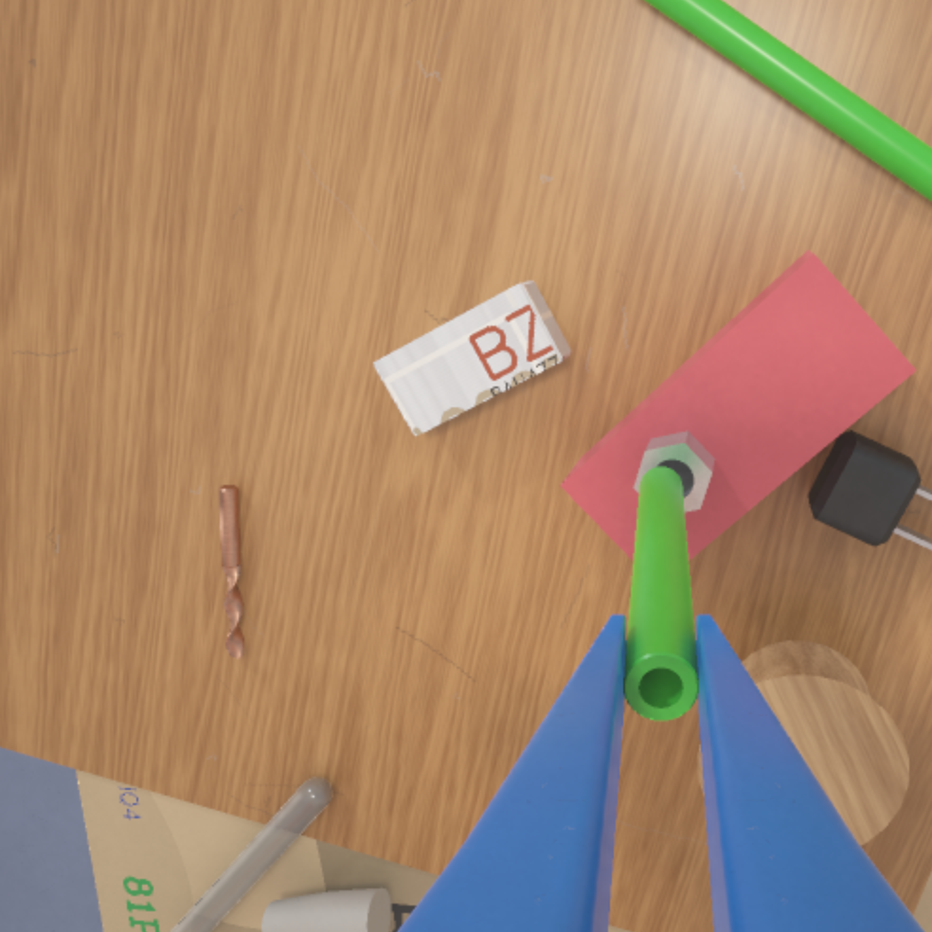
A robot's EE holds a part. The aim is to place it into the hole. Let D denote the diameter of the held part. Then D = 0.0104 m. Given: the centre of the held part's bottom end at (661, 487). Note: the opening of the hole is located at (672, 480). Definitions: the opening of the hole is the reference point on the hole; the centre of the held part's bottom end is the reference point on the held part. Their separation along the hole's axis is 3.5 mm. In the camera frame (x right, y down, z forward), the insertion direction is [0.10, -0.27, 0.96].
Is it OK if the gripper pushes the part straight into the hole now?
No. Tilt the part's tail end 5 degrees left and 2 degrees to the far side, pivoting on its tip. Move the part 2 mm right and 2 mm to the near side. Then push it straight in.
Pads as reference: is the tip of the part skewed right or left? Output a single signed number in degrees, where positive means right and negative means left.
0
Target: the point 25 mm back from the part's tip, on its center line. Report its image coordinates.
(661, 519)
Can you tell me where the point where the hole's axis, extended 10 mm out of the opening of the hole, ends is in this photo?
(668, 492)
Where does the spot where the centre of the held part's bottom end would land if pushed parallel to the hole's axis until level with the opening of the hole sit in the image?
(662, 483)
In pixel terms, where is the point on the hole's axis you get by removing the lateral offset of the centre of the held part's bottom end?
(671, 484)
